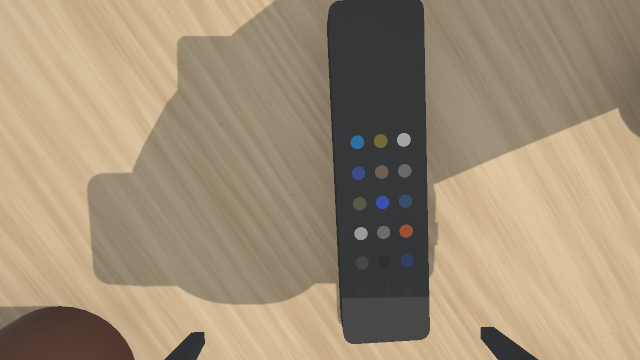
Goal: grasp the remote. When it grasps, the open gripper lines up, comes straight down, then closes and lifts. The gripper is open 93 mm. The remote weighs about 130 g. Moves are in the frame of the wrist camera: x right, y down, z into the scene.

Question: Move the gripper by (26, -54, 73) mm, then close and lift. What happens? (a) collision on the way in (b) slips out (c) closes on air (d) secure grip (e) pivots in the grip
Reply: d
